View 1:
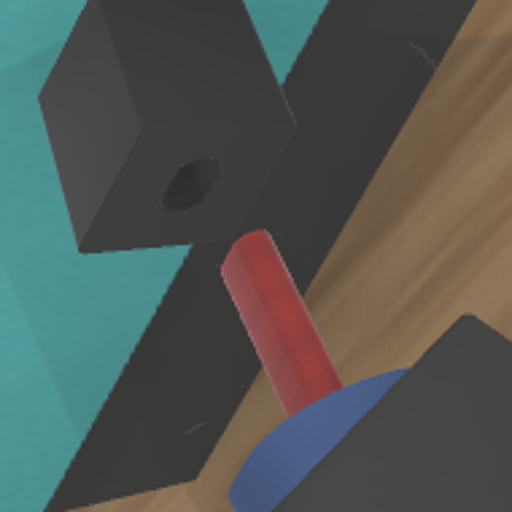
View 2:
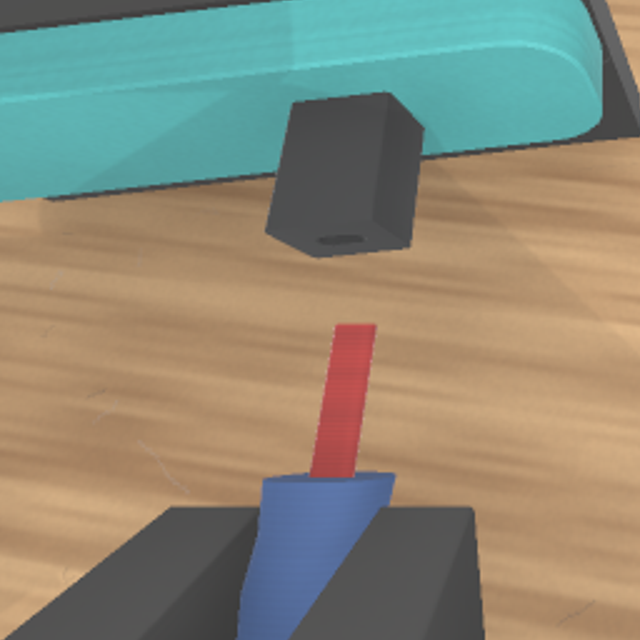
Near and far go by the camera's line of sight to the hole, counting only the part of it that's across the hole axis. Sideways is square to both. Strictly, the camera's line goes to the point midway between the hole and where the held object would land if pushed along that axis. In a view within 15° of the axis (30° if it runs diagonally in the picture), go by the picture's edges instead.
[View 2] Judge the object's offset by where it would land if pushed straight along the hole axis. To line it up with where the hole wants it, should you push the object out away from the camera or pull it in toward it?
Push out
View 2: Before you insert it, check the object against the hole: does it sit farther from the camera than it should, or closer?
Closer
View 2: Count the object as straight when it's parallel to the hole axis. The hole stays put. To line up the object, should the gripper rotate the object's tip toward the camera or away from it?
Rotate the tip 9° away from the camera.
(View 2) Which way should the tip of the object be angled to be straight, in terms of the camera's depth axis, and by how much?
Away from the camera, 9°
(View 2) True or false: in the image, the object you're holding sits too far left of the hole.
False
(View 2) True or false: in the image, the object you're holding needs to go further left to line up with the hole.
True
